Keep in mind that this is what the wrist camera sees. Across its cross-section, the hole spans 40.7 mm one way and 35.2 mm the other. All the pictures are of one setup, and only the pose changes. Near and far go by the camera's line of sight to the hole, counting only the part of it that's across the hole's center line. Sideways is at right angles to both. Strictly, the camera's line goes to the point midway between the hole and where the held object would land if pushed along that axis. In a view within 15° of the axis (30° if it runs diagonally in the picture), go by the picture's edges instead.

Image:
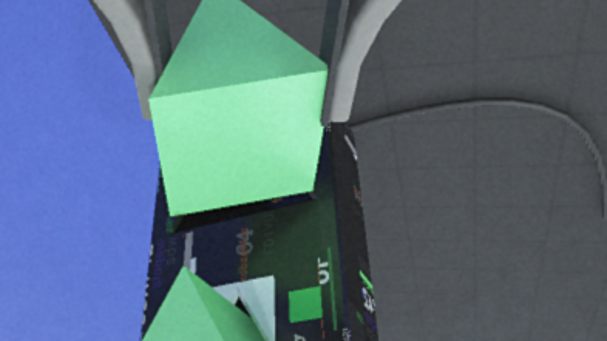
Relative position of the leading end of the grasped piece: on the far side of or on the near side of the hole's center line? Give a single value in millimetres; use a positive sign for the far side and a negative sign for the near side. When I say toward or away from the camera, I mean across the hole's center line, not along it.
-7.0

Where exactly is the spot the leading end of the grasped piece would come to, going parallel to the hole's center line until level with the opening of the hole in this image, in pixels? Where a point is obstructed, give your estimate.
(253, 191)

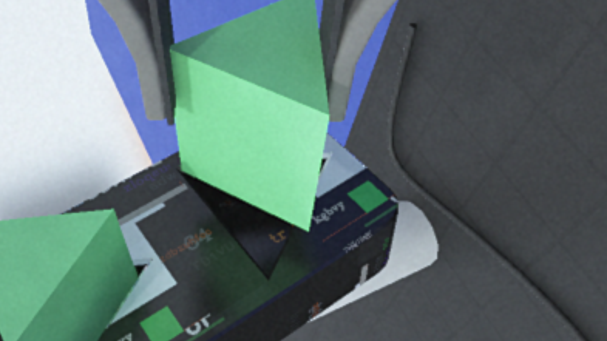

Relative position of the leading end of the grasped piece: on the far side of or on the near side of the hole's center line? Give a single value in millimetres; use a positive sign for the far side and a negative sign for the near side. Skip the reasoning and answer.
-0.1

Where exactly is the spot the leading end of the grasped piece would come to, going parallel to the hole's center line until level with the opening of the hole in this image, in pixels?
(264, 196)

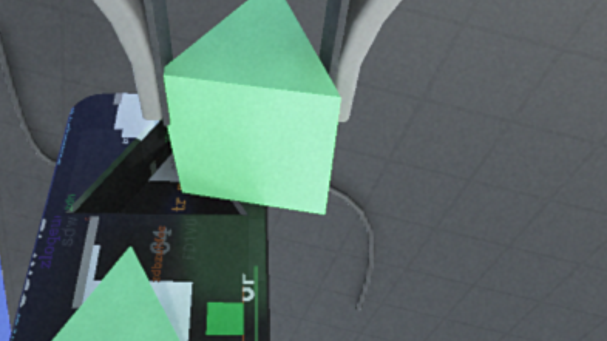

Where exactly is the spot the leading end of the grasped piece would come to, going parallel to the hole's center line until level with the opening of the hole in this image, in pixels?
(259, 172)

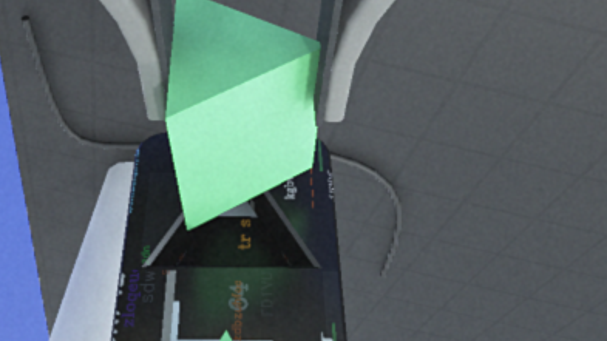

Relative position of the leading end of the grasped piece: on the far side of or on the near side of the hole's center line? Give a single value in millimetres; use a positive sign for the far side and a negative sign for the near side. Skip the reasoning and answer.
9.4

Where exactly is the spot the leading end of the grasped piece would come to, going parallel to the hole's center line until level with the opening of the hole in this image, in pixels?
(232, 190)

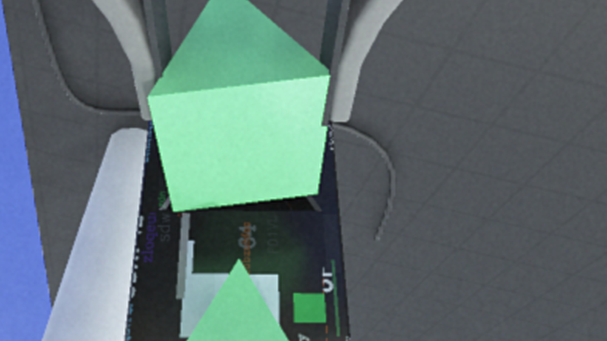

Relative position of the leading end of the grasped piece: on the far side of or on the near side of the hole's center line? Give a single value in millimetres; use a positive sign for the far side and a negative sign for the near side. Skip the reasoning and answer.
-8.8

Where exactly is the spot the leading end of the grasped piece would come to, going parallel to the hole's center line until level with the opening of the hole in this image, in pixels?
(240, 198)

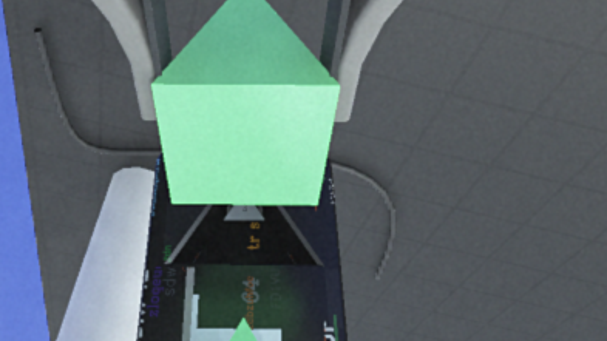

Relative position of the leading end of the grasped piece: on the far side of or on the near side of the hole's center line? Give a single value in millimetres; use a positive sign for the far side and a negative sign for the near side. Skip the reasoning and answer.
0.0

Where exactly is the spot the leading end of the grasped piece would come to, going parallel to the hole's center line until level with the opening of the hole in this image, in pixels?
(244, 224)

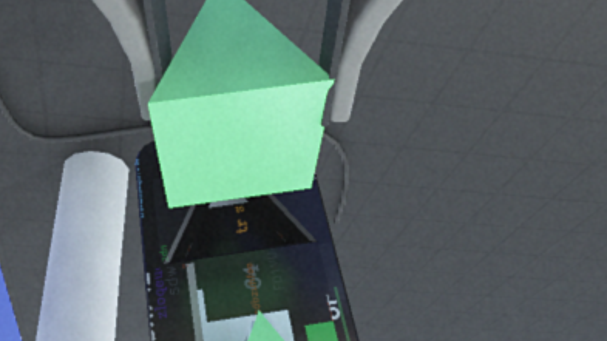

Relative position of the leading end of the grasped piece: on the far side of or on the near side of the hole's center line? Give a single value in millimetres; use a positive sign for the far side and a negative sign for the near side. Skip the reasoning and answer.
-0.1

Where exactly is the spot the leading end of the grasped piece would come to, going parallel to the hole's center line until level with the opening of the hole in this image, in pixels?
(234, 213)

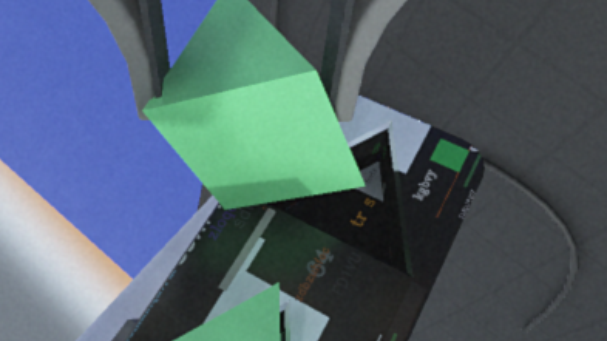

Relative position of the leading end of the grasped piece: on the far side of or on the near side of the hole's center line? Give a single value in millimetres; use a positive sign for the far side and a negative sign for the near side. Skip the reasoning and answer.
3.3

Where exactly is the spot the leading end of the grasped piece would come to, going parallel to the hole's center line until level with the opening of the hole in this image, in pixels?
(290, 173)
